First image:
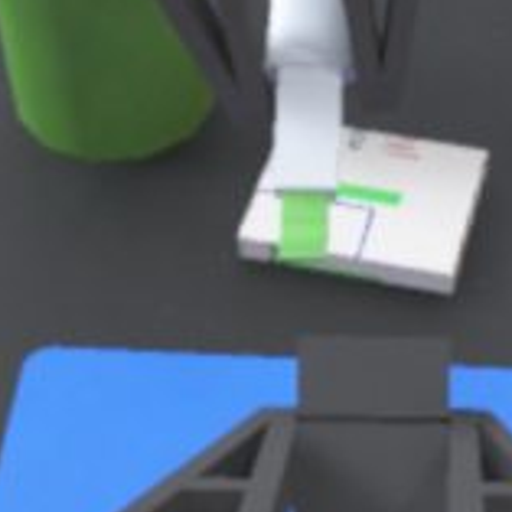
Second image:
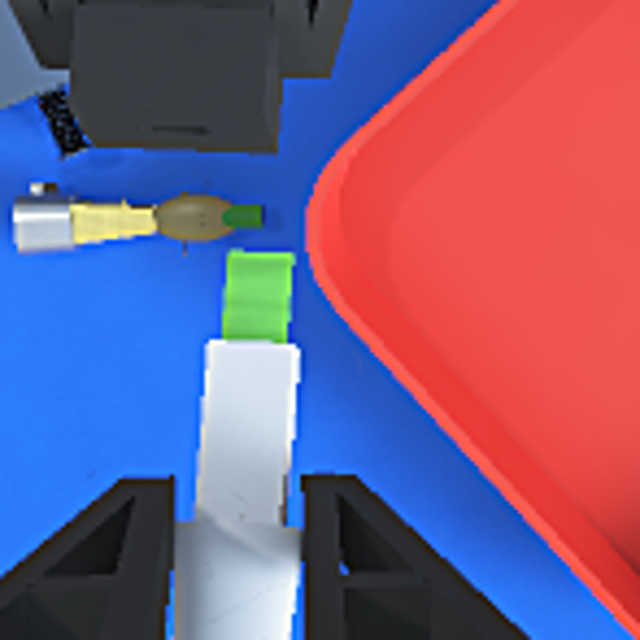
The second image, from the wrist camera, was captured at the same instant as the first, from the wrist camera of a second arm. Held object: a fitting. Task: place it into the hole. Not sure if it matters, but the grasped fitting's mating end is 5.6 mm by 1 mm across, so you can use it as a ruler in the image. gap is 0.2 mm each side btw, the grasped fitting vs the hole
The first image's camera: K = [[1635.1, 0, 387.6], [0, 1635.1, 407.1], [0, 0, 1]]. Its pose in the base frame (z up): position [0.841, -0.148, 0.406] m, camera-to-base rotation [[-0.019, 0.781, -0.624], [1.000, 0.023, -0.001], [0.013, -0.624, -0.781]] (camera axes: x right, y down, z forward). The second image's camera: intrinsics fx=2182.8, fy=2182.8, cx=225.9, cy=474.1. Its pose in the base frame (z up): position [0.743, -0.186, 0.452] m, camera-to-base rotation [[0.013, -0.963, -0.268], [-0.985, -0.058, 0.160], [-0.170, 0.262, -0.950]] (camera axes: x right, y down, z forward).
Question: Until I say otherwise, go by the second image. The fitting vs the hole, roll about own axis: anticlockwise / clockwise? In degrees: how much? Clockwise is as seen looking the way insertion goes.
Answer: Hard to tell from this view: somewhere between 25° clockwise and 6° anticlockwise. A closer look or another angle would help.
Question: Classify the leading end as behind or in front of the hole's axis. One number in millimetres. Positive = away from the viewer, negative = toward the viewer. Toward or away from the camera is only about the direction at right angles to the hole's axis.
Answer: -2.5
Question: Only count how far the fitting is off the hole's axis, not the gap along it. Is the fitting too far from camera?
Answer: No
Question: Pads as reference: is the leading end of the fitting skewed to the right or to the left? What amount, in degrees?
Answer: 5° right
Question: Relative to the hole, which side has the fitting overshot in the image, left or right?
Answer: Right
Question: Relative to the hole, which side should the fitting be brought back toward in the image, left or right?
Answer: Left
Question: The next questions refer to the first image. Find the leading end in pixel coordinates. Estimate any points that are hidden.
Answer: [303, 259]
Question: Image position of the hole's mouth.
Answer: [376, 353]
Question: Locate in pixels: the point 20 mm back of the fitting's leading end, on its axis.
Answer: [309, 99]
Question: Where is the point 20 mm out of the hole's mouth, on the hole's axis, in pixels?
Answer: [380, 188]
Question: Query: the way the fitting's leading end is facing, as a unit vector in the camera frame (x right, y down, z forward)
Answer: [-0.02, 0.96, -0.26]
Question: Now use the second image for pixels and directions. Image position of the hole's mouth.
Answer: [174, 131]
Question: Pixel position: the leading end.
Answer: [261, 253]
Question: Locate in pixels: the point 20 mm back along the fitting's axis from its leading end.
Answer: [243, 486]
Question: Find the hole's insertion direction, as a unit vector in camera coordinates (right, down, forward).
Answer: [0.08, -0.99, 0.13]
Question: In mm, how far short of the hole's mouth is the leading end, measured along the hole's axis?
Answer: 10.7 mm
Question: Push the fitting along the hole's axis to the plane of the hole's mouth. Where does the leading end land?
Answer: [271, 130]
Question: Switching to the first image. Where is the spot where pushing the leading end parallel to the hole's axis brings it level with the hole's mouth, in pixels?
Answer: [300, 349]
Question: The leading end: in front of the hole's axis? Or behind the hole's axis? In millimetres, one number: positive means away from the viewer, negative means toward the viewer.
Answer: -0.7
